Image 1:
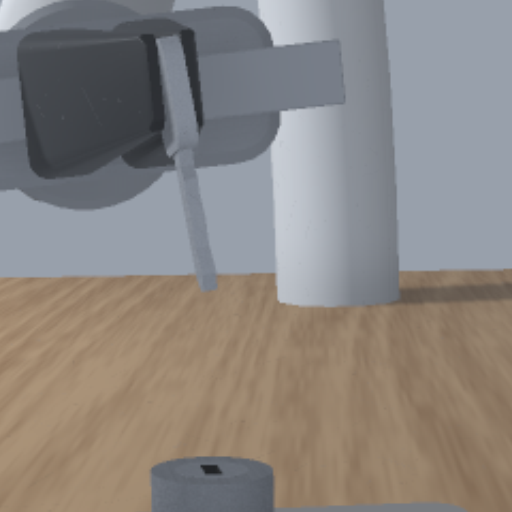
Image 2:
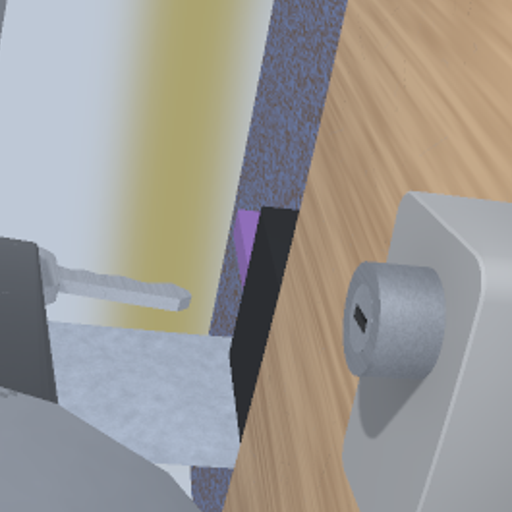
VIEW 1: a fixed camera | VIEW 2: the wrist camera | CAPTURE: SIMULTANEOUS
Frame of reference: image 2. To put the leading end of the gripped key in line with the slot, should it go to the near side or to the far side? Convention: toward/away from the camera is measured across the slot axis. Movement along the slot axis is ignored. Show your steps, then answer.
Image 2: leading end at (188, 299), slot at (360, 318)
Image 1: leading end at (209, 290), slot at (211, 469)
Let g be the gap along the axis, d the offset away from image 2's camera, and s the offset downward in image 2
s ≈ -0.9 mm
In image 2 it looks 33.9 mm out along the axis: 0.95 g + 0.32 d = 33.9
In image 1 it looks 0.6 mm across the axis (right is positive): 0.53 d + 0.85 s = 0.6
Solving: g = 34.8 mm, d = 2.6 mm
Final answer: Near side
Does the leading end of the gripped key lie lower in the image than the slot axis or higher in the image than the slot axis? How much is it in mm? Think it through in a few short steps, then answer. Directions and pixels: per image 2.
Leading end at (188, 299), slot at (360, 318)
Gap along the axis ≈ 34.8 mm
Pushed straight in, it lands at (356, 313)
Its miss has a component of 4.6 px toward the top of the picture
Scale that way ≈ 4.91 px/mm
Offset = 4.6 / 4.91 = 0.9 mm
Final answer: Higher, 0.9 mm
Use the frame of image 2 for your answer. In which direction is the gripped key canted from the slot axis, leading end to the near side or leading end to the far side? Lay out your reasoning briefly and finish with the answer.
If it were straight, the gripped key would be seen about 83° from end-on
It's seen about 72° from end-on
Its tail end leans 83 - 72 = 11° to the near side, so its leading end points to the far side
Final answer: Far side
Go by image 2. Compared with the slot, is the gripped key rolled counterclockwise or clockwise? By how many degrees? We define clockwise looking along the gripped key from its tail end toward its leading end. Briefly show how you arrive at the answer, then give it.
Across its leading end, its midline runs from (187, 305) to (190, 293)
Matched to the slot, that would run from (186, 305) to (190, 293)
So it's rolled about 1° counterclockwise
Final answer: Counterclockwise, 1 degree
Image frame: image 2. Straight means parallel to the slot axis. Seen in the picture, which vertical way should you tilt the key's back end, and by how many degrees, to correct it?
Down, 4°
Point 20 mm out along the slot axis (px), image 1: (208, 366)
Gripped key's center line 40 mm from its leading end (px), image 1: (170, 83)
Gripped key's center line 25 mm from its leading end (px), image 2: (65, 278)
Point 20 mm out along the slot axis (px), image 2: (264, 310)
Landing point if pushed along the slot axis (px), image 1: (214, 473)
